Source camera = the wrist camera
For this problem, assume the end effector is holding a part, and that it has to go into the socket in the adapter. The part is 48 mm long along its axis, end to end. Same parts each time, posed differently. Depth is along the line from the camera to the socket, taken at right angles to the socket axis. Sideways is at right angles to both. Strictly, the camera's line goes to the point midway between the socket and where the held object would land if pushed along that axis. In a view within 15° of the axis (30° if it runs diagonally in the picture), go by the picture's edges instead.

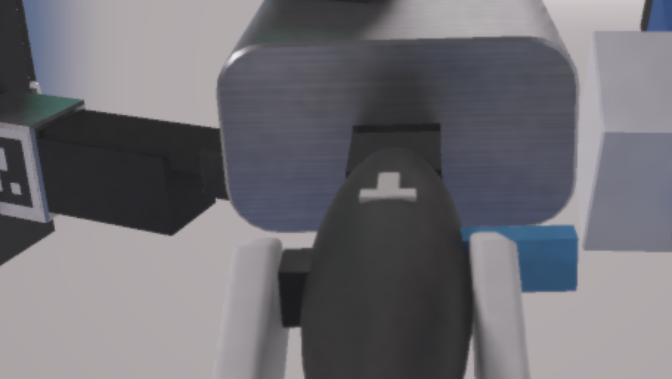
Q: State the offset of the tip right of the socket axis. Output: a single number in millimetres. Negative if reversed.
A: 0.0

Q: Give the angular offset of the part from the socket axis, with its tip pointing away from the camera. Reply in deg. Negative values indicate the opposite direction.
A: 0

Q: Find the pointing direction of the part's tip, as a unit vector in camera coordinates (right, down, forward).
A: [0.00, -0.33, 0.94]

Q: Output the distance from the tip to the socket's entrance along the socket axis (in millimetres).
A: 1.8 mm

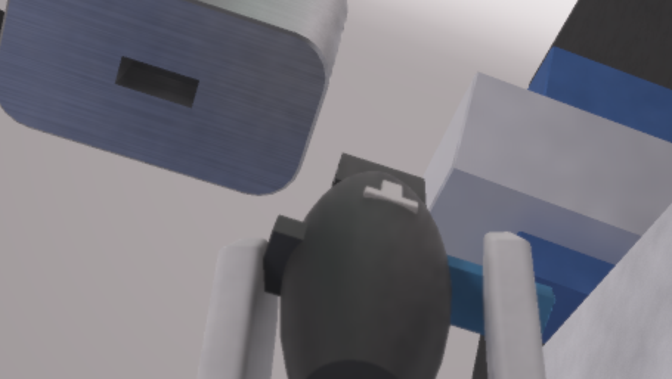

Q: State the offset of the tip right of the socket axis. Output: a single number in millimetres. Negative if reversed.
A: 28.7

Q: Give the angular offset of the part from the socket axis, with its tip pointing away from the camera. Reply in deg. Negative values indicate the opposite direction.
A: 8

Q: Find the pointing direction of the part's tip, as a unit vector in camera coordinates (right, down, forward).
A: [-0.01, -0.19, 0.98]

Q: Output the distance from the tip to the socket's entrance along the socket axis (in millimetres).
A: 15.6 mm

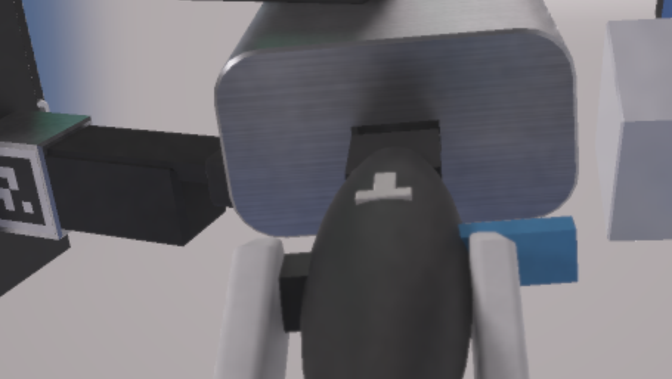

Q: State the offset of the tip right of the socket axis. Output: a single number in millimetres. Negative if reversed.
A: 0.1

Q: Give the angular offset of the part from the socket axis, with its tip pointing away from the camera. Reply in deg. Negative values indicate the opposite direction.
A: 0

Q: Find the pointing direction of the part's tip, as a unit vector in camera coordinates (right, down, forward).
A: [0.00, -0.33, 0.94]

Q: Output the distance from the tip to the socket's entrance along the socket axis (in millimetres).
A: 1.8 mm

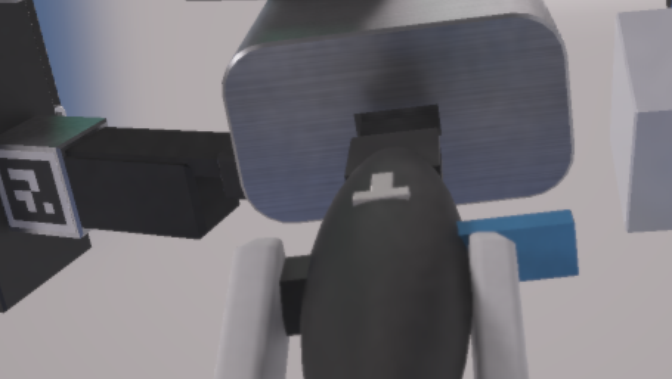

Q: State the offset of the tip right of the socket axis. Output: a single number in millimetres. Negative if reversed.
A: 0.0

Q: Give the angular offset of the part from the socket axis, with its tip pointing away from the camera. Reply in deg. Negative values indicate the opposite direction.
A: 0

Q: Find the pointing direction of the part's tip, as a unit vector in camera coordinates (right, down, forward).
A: [0.00, -0.33, 0.94]

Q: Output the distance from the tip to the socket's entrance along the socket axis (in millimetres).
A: 6.6 mm

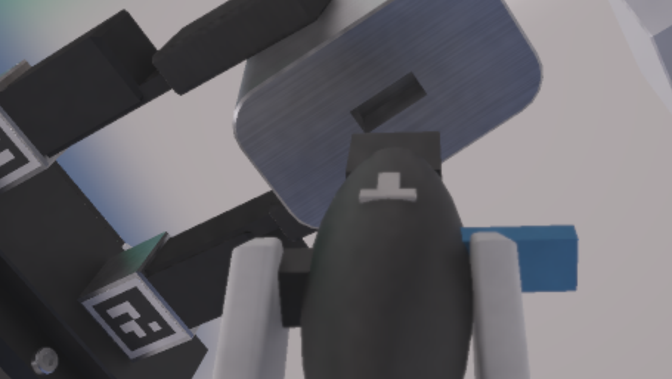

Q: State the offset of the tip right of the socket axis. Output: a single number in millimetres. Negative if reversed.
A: -0.5

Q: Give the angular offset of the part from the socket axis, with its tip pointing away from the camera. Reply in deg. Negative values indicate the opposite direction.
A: -2

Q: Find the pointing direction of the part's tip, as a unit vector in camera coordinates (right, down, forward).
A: [0.00, -0.33, 0.94]

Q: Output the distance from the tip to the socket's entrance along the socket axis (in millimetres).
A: 22.5 mm
